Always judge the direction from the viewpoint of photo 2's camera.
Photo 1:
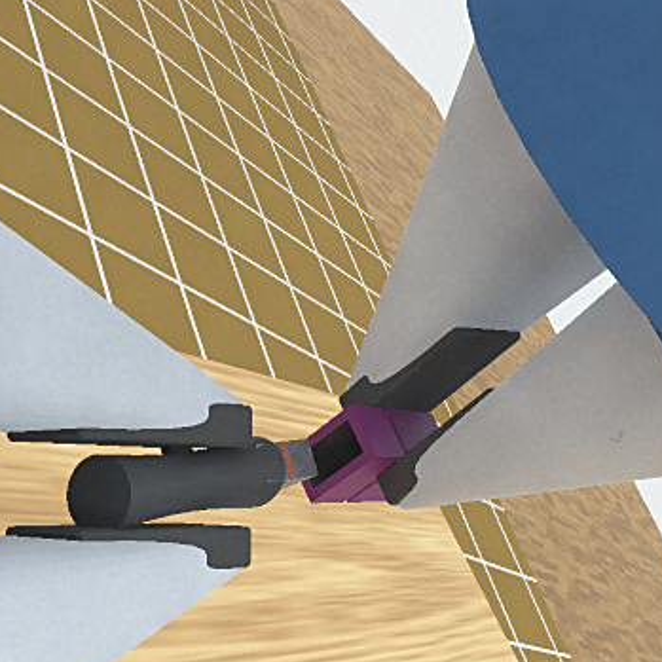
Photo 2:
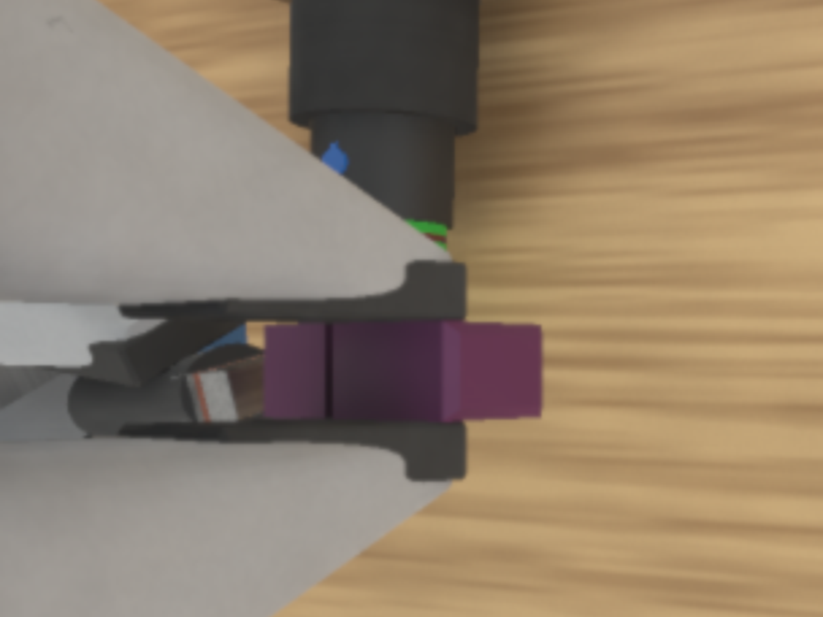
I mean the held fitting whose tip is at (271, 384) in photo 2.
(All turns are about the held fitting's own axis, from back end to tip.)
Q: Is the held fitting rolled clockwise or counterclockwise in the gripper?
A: clockwise
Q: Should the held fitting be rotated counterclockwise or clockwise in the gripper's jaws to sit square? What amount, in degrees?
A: 16.7° counterclockwise
